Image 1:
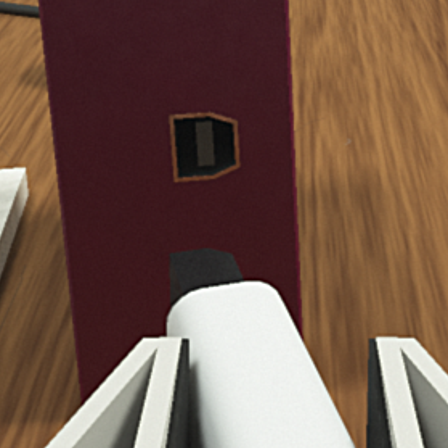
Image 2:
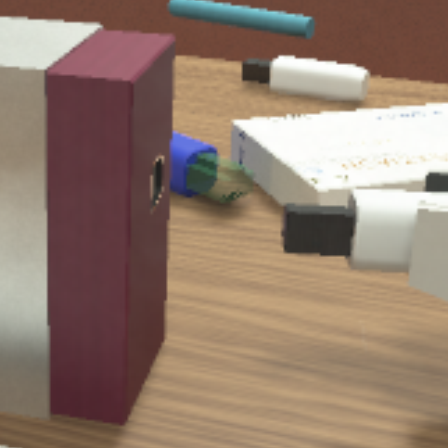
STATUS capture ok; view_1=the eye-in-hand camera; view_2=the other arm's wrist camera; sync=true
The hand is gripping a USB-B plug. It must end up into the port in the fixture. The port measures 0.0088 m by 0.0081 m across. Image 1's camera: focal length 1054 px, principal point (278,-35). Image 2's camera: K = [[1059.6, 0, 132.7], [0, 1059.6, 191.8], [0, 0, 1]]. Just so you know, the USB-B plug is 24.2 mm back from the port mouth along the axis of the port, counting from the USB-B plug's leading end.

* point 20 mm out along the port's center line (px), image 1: (207,218)
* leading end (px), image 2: (284,225)
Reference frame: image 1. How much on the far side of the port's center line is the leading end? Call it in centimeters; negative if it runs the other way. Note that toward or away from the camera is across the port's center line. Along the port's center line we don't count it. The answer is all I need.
0.5
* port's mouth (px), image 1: (205,146)
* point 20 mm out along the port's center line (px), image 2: (264,192)
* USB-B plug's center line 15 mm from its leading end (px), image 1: (231,357)
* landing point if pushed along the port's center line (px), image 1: (199,183)
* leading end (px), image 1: (200,278)
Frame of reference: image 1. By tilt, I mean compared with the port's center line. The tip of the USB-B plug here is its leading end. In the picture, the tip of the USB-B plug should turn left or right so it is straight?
right
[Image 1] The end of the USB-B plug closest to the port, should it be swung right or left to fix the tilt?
It should be swung right.
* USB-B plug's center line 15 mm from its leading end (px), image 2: (366,229)
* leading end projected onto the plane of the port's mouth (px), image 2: (155,210)
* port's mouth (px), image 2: (157,181)
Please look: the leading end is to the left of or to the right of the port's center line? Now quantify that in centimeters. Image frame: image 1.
0.1 cm left
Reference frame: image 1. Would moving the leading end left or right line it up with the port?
right
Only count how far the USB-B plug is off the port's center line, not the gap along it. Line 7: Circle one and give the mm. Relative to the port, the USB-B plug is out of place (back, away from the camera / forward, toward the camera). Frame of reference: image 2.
Back, away from the camera, 1 mm
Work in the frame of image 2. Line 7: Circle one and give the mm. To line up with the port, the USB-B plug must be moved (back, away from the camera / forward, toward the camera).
Forward, toward the camera, 1 mm
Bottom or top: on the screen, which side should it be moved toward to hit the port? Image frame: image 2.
top
